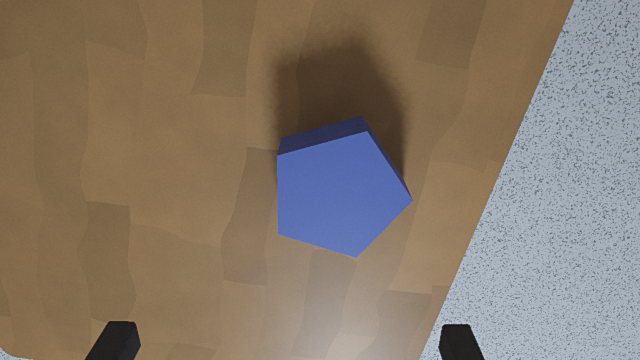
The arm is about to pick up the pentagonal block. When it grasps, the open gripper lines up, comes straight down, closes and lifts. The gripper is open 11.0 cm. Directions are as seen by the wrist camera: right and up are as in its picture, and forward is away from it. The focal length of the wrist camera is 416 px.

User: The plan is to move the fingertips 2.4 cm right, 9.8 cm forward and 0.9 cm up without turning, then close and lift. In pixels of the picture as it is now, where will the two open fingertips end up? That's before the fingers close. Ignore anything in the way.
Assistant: (250, 259) and (433, 260)

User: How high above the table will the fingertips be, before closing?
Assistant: 1.7 cm

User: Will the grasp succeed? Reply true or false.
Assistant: false

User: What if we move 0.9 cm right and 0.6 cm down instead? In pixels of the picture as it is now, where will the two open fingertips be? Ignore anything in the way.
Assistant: (164, 350) and (465, 353)

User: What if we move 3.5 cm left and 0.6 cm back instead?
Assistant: (31, 340) and (343, 342)

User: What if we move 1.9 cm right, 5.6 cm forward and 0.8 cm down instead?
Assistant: (225, 307) and (445, 309)

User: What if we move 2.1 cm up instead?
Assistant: (138, 277) and (439, 279)

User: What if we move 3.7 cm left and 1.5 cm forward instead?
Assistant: (63, 319) and (336, 322)

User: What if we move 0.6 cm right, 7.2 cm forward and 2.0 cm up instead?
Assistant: (208, 246) and (412, 248)

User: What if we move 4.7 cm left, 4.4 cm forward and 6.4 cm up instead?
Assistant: (80, 164) and (313, 166)
